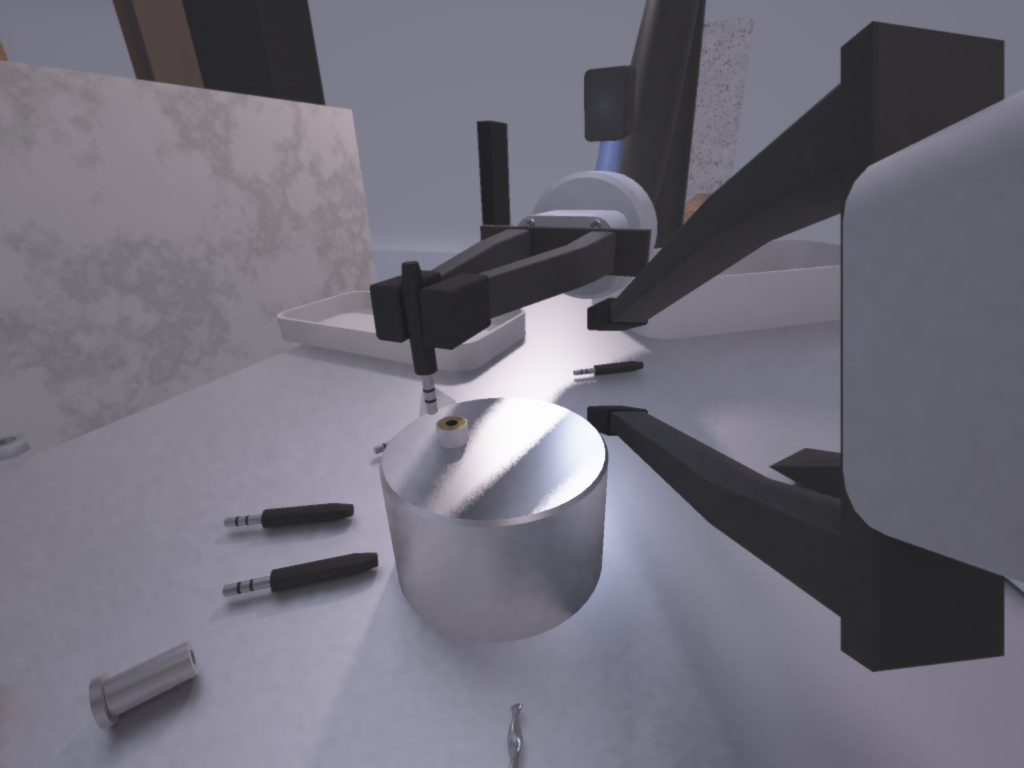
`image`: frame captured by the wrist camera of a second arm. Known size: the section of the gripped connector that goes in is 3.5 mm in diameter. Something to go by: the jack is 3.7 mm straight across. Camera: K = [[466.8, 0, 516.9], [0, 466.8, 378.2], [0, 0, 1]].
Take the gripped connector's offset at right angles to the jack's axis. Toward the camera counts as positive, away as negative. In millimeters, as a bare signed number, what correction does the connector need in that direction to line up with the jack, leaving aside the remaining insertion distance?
1.2
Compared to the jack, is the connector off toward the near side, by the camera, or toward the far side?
Toward the far side, 1.2 mm.
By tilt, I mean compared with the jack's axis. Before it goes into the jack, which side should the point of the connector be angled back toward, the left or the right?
It should be angled back toward the left.
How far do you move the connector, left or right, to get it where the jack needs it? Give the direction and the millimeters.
5.4 mm right
